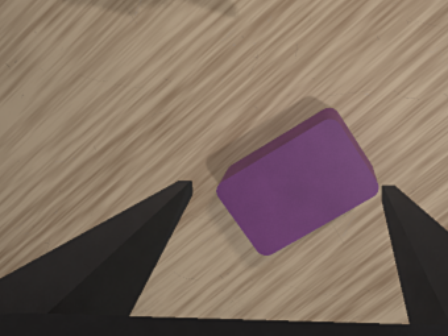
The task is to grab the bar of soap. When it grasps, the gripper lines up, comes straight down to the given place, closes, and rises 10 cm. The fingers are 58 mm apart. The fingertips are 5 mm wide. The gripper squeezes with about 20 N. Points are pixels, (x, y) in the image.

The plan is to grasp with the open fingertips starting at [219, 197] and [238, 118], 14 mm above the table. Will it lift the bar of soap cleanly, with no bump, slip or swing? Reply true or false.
false
